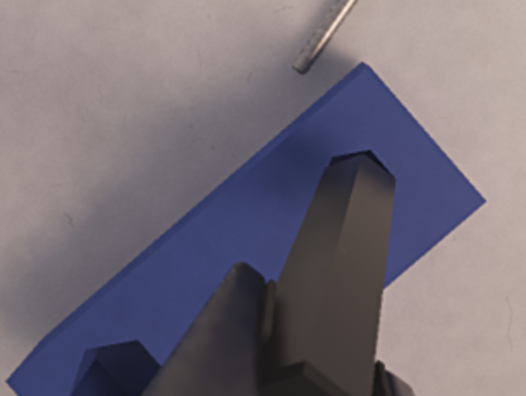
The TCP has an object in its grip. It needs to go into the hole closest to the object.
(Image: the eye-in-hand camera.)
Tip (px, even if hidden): (358, 191)
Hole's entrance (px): (357, 186)
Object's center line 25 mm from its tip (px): (347, 232)
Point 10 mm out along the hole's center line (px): (360, 195)
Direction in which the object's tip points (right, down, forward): [0.17, -0.14, 0.98]

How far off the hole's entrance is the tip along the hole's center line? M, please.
Hard to tell from nearly end-on: probably 0.0030 to 0.0230 m. A look from the side would help.
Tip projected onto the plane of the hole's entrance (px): (355, 180)
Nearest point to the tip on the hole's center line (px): (361, 197)
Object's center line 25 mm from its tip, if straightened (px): (366, 218)

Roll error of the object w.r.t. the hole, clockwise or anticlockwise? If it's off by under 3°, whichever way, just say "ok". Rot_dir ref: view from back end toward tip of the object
Anticlockwise

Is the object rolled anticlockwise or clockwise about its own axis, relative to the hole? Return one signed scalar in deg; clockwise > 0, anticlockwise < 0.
-12

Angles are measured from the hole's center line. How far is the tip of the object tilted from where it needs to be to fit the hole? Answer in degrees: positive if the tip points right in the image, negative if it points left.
+9°

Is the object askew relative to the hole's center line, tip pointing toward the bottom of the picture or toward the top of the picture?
Up

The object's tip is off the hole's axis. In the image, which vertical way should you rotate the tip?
Down

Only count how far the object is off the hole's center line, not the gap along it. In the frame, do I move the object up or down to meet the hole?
down

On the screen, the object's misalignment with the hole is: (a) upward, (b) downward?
(a) upward

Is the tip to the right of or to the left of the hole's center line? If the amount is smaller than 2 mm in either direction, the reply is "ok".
ok
